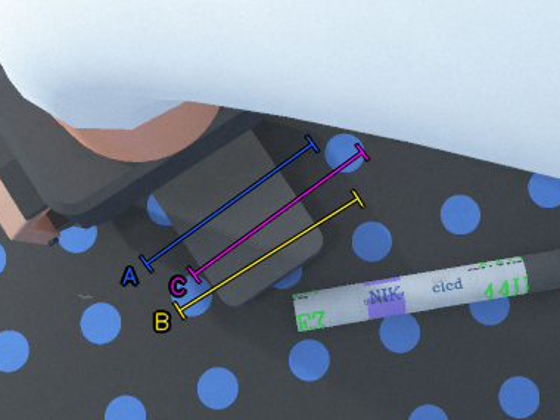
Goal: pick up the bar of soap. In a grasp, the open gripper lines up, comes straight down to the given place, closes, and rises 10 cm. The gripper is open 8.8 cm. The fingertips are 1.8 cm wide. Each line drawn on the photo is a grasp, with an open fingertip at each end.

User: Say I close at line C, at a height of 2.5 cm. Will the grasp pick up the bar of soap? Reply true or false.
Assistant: false
